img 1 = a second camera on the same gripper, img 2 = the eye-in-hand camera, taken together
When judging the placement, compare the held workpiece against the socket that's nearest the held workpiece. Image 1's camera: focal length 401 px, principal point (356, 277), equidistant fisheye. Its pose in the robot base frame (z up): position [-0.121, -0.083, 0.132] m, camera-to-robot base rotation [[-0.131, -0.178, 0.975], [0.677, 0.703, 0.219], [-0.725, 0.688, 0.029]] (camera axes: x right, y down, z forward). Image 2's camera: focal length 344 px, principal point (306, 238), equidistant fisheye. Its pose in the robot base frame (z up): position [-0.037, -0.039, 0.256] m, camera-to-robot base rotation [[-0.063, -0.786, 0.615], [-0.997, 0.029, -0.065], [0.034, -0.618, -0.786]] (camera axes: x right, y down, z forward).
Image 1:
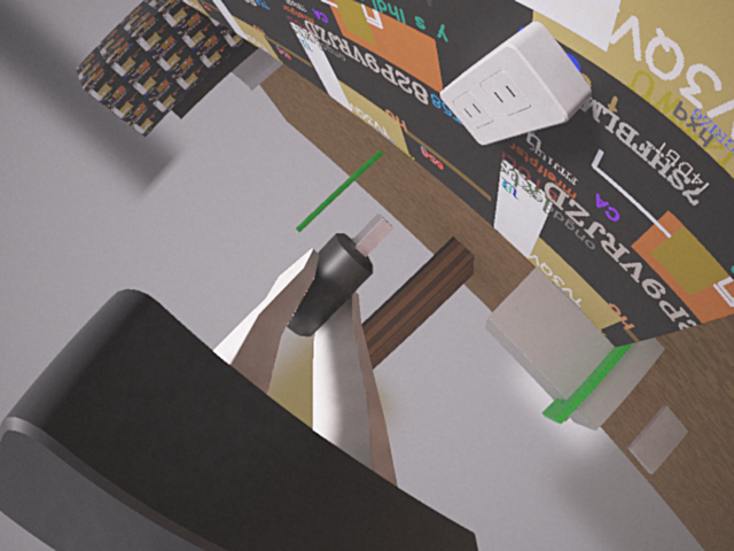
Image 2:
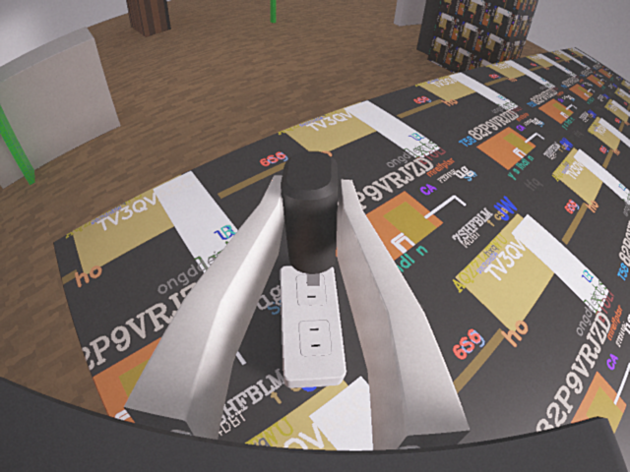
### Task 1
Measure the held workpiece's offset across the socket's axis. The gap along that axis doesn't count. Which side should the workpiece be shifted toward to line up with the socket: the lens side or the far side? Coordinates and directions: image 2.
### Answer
the far side
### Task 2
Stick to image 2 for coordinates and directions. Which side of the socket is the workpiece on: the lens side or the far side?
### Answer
the lens side
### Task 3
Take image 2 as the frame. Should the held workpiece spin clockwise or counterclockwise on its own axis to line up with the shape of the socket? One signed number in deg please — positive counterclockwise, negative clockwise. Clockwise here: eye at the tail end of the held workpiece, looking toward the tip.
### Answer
7
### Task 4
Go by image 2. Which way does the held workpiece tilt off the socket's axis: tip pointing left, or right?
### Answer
Right
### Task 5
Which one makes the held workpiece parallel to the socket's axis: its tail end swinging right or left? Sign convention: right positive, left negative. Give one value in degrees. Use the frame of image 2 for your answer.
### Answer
5
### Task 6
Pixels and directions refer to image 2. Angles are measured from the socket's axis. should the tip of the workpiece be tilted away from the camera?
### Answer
yes
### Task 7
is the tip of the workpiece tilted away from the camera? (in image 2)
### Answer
no
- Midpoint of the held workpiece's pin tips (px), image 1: (385, 219)
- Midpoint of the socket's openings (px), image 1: (504, 94)
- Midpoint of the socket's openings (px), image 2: (315, 337)
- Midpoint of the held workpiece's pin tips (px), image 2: (314, 275)
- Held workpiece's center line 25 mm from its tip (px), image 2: (312, 240)
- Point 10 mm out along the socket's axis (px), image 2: (315, 332)
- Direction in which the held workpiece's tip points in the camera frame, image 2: [0.04, 0.71, 0.70]
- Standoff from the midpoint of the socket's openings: 87.2 mm
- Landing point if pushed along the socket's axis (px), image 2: (307, 338)
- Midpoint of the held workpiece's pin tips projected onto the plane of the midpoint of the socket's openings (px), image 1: (511, 102)
